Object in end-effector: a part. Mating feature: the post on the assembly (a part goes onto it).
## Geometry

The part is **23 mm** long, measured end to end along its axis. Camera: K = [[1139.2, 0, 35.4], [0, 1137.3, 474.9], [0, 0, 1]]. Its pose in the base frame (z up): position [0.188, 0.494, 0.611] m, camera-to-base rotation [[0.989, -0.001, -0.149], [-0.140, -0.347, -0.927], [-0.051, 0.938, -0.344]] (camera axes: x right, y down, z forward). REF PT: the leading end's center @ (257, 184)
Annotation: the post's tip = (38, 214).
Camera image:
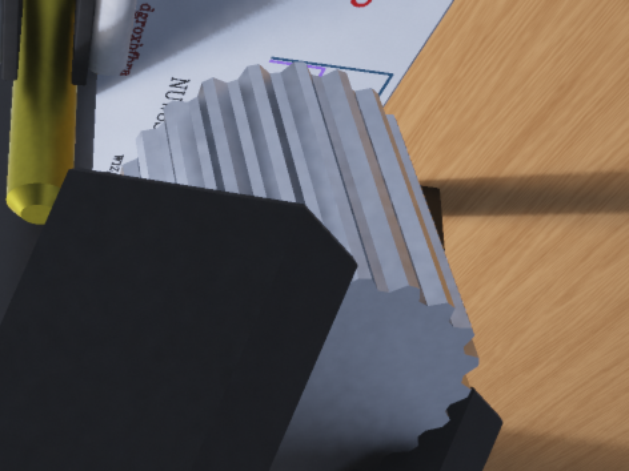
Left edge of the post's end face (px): (20, 214)
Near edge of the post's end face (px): (37, 204)
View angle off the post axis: 59°
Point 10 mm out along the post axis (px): (34, 305)
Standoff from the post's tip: 6.3 mm
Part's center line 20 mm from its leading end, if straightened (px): (262, 406)
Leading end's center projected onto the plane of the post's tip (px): (256, 120)
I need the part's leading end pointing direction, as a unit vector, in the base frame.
[-0.13, -0.25, -0.96]
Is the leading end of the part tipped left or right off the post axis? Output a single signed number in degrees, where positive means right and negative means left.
-6
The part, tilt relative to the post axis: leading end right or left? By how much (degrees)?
Left, 6°
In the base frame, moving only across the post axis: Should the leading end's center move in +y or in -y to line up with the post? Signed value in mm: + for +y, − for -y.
-13.8
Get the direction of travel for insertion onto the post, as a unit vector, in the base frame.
[0.00, 0.04, -1.00]
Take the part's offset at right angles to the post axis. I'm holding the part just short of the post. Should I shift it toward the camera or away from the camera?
I should shift it away from the camera.
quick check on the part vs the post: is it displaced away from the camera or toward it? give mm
toward the camera, 15.2 mm
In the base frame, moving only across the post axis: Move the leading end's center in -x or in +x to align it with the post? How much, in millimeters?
-x, 20.8 mm
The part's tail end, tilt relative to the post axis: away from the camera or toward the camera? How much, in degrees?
Toward, 17°
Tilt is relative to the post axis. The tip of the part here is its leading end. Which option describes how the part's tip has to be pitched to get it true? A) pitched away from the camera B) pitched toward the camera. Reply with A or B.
B
